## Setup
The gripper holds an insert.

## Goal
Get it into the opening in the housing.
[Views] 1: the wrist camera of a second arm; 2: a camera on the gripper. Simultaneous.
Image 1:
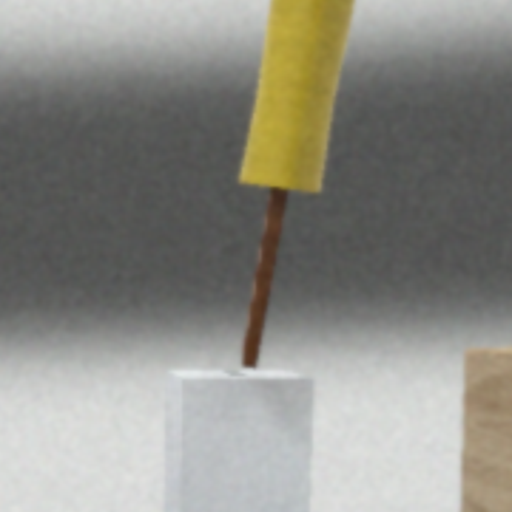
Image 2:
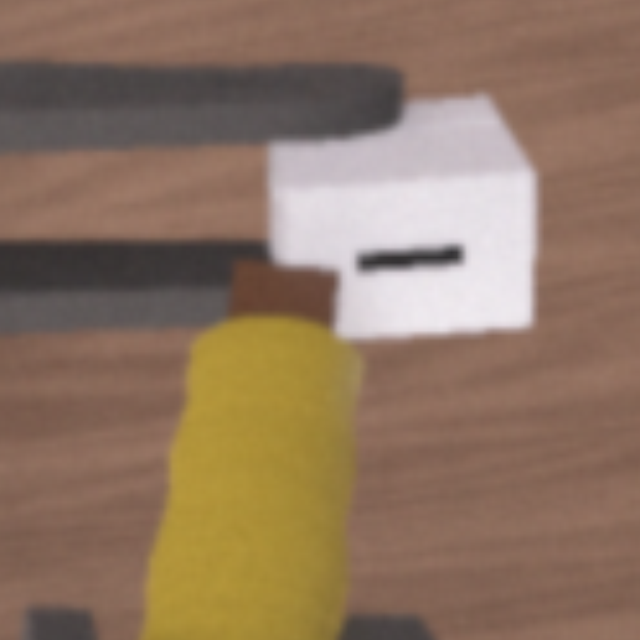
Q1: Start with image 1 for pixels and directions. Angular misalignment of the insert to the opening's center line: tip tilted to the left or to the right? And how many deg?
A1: 8.5 deg left
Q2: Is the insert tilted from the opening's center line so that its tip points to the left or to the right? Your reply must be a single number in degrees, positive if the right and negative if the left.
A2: -8.5
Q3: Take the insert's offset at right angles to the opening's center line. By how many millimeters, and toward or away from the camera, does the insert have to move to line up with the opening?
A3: 9 mm away from the camera.
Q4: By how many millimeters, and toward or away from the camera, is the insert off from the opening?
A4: 9 mm toward the camera.
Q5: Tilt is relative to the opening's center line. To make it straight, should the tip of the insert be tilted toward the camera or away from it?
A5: The tip should be tilted 5.7° toward the camera.
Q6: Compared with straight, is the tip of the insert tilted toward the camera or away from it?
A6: The tip is tilted 5.7° away from the camera.
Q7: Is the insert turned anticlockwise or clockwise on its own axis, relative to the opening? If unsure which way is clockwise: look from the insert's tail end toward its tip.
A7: clockwise
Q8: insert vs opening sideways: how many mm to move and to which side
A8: 1 mm, left
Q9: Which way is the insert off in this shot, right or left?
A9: It's off to the right.
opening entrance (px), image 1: (235, 373)
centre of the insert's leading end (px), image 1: (248, 362)
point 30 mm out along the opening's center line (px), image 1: (242, 53)
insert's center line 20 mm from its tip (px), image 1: (288, 134)
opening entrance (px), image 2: (409, 258)
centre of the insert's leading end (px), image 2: (288, 272)
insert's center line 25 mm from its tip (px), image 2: (268, 424)
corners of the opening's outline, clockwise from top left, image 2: (355, 252), (464, 244), (464, 265), (355, 273)
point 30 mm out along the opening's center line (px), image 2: (457, 385)
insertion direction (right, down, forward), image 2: [0.07, -0.43, 0.90]
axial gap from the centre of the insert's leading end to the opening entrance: 1 mm
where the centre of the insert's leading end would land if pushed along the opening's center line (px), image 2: (286, 267)
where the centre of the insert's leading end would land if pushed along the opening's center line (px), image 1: (248, 377)
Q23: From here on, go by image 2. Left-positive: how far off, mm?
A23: 9 mm
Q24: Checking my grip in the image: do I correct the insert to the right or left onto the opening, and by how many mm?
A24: Right, 9 mm
